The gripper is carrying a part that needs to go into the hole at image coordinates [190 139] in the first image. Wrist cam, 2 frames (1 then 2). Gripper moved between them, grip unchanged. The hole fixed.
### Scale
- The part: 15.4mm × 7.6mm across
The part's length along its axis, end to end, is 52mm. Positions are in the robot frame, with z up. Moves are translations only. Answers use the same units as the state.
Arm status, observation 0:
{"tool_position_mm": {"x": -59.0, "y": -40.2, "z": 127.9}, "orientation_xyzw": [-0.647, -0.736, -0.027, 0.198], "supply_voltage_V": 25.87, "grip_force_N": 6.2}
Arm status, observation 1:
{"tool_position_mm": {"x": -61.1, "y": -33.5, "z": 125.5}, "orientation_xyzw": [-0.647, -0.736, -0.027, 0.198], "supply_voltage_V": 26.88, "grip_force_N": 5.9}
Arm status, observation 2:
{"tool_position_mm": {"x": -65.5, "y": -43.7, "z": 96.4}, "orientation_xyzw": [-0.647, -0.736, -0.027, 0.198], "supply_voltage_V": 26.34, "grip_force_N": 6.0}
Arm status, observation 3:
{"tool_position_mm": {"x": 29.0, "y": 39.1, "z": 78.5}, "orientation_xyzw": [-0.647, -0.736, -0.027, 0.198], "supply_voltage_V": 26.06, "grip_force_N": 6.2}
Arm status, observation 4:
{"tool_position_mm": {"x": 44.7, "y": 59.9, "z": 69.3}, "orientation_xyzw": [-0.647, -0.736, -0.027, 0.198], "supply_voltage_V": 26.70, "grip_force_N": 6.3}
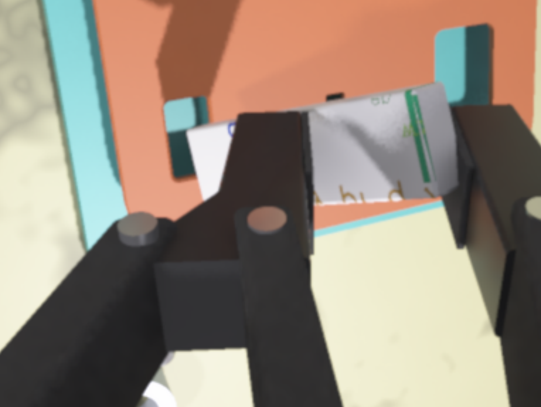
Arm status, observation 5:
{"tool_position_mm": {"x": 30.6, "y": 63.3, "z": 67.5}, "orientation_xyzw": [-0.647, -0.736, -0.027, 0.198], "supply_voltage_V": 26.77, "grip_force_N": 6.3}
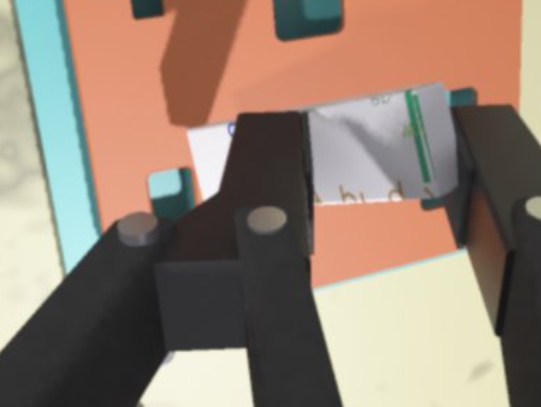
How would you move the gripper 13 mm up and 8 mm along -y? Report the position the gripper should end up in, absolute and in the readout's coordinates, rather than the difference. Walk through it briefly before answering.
Now at {"x": 30.6, "y": 63.3, "z": 67.5}
Move by {"x": 0.0, "y": -8.0, "z": 13.0}
x: 30.6 + 0.0 = 30.6
y: 63.3 - 8.0 = 55.3
z: 67.5 + 13.0 = 80.5
Answer: {"x": 30.6, "y": 55.3, "z": 80.5}
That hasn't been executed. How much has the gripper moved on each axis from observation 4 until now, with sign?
{"x": -14.1, "y": 3.4, "z": -1.8}
